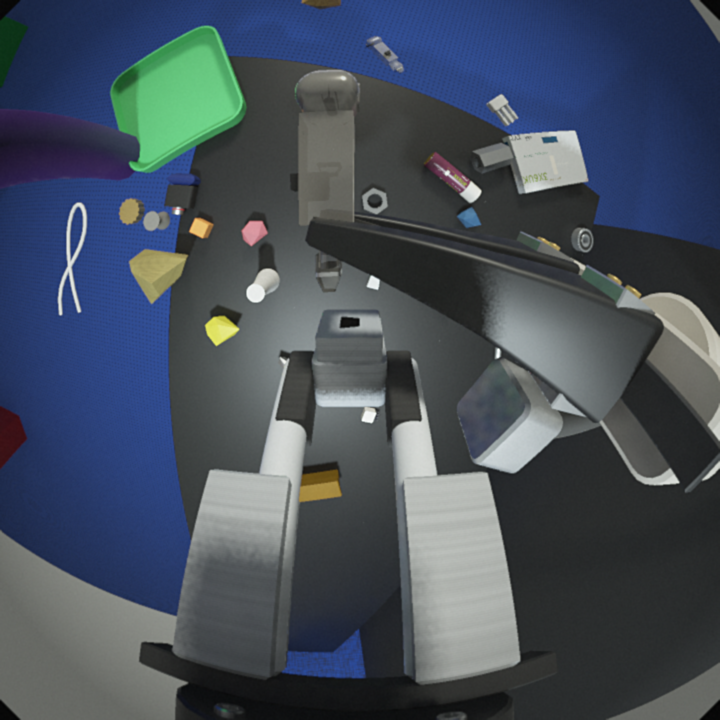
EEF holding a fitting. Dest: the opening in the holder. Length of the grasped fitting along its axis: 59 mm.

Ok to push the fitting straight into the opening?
No. Swing the fitting's tail end 5.2° nearer to the camera, pivoting on its leading end. Move the fitting 6 mm to the right and 11 mm further from the camera. Then guide it straight in.
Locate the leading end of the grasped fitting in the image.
(329, 290)
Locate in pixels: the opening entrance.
(349, 322)
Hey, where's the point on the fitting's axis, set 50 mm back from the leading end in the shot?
(328, 106)
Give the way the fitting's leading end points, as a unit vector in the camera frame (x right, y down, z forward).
[0.00, 0.90, 0.43]
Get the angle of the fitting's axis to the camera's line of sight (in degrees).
77.6°
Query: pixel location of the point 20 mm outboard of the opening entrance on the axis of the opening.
(349, 260)
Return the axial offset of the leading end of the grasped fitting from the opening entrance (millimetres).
14 mm
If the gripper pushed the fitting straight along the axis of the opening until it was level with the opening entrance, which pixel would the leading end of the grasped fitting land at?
(331, 338)
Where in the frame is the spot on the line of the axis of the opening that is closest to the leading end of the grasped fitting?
(349, 278)
